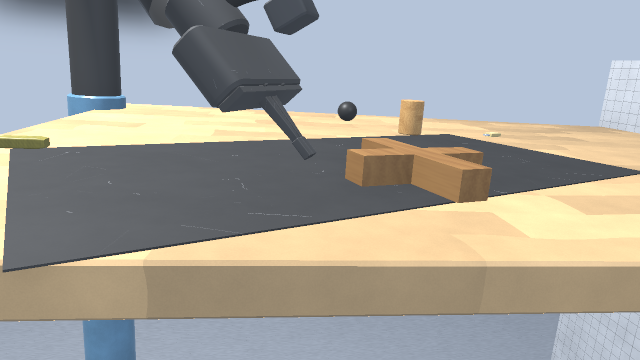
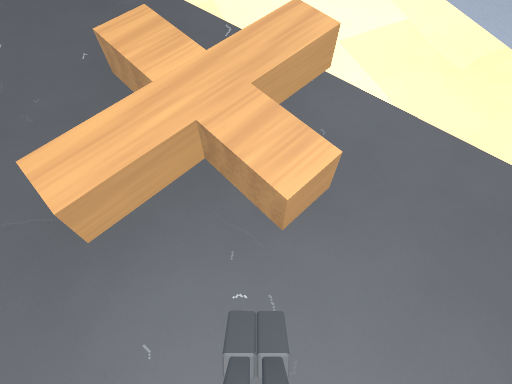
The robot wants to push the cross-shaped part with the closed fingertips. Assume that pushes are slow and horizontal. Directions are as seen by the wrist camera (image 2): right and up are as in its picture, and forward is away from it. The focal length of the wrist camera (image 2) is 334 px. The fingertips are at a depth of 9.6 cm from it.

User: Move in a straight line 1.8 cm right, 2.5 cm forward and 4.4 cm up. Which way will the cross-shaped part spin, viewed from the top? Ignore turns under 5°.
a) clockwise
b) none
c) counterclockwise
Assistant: c

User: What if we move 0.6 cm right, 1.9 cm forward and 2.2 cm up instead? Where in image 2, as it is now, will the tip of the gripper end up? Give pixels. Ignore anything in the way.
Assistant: [272, 235]
